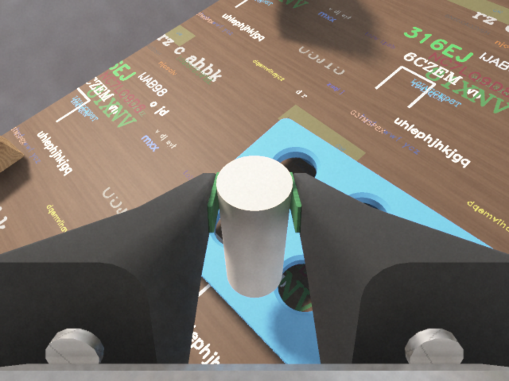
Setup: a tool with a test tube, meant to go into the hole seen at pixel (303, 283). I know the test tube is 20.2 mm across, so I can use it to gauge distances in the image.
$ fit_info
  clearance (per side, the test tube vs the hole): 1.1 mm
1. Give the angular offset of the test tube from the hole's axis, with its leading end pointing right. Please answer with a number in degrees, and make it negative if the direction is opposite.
-8.0
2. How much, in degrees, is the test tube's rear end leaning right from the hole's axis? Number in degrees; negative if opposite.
8.0
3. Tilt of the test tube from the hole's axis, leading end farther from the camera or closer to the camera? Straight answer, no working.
closer
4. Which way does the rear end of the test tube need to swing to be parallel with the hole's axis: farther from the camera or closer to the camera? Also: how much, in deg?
closer, 11.0°
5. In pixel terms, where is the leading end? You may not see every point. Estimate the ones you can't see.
(254, 273)
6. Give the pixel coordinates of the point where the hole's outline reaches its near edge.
(309, 310)
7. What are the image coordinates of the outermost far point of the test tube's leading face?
(251, 252)
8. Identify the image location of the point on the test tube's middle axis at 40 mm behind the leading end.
(254, 202)
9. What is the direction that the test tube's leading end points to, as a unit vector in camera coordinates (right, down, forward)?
[0.00, 0.67, 0.74]
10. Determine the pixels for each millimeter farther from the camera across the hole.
2.4
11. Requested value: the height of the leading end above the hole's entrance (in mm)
24.1 mm
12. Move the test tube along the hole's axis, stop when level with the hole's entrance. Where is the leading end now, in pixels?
(261, 290)
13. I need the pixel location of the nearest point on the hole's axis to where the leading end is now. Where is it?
(303, 265)
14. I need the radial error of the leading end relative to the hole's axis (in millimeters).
18.3 mm
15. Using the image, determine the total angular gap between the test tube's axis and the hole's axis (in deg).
13.5°
